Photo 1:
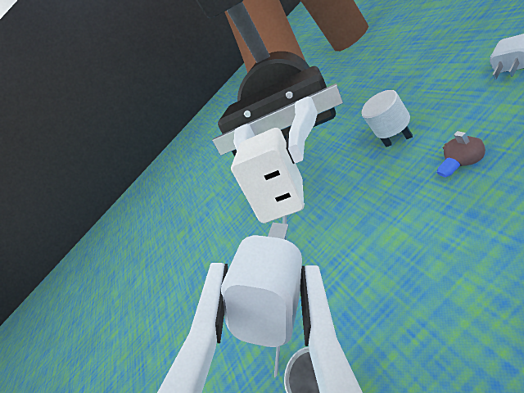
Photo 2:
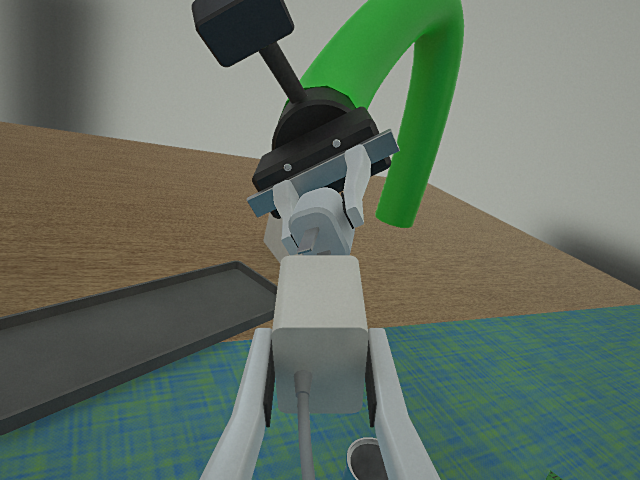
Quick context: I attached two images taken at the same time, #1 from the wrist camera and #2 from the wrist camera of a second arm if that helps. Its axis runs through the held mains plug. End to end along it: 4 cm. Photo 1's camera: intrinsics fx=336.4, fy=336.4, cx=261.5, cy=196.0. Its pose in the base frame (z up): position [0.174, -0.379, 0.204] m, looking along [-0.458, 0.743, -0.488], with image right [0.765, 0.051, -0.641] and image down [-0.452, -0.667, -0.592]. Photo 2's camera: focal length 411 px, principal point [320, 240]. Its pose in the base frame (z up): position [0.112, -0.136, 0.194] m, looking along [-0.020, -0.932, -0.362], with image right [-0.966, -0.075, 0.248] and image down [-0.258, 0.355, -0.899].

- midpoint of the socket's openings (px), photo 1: [277, 186]
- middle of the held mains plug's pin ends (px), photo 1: [280, 236]
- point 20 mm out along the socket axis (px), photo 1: [276, 207]
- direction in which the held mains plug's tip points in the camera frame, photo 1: [0.24, -0.54, 0.81]
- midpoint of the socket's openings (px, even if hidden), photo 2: [305, 298]
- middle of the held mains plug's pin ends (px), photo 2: [310, 264]
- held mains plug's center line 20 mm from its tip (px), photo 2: [319, 237]
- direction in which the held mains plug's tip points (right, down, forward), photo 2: [-0.18, 0.54, -0.82]
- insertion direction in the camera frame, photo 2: [0.00, 0.55, -0.83]
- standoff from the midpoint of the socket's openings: 30 mm
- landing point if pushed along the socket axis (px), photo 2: [309, 316]
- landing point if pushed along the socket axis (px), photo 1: [282, 200]
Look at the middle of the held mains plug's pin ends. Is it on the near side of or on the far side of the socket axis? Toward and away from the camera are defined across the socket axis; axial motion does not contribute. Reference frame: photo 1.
far side
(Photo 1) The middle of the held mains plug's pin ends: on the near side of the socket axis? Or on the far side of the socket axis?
far side
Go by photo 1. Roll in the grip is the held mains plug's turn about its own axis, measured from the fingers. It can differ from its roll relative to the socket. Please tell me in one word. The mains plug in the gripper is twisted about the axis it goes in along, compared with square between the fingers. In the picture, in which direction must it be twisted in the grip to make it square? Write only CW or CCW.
CW
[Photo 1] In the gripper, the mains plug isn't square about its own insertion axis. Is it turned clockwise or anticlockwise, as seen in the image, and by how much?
anticlockwise, 2.7°
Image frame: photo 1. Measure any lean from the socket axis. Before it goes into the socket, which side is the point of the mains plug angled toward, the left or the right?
It's angled toward the right.
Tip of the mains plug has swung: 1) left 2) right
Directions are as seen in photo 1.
2
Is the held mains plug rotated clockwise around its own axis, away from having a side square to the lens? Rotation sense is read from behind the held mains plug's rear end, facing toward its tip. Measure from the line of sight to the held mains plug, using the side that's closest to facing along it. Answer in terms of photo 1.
no
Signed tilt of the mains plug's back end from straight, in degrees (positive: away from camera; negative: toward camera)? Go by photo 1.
+5.3°
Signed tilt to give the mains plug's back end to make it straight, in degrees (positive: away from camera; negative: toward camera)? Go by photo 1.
-5.3°
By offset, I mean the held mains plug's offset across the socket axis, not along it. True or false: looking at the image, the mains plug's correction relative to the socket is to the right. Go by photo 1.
False
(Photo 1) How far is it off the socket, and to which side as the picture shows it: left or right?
3 mm to the right
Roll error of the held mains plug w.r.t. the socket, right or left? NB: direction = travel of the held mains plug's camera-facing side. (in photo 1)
right
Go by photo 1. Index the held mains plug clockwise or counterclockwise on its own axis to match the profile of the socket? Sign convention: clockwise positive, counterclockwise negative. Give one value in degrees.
-24.1
